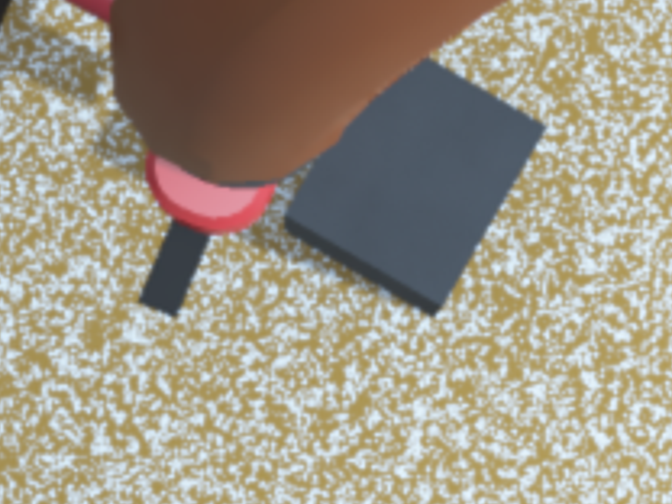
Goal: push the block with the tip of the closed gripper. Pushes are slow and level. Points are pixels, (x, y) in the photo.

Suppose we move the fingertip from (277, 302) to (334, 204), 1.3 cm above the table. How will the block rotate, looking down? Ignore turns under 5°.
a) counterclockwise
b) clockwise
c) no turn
b
